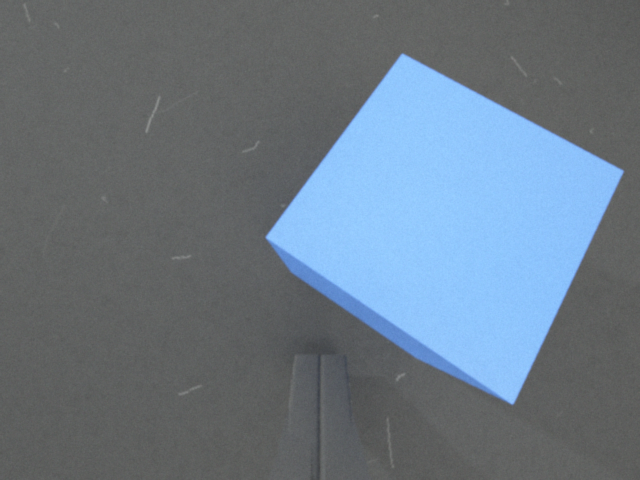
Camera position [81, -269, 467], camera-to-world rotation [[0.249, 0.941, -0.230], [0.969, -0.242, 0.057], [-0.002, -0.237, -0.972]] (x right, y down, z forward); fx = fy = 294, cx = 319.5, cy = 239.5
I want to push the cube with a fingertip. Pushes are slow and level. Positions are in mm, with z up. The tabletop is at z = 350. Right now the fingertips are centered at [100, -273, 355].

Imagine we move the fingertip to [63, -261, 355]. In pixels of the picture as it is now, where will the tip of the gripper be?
[328, 259]

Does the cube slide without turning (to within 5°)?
No.

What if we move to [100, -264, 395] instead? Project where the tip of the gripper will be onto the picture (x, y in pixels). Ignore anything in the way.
[362, 387]
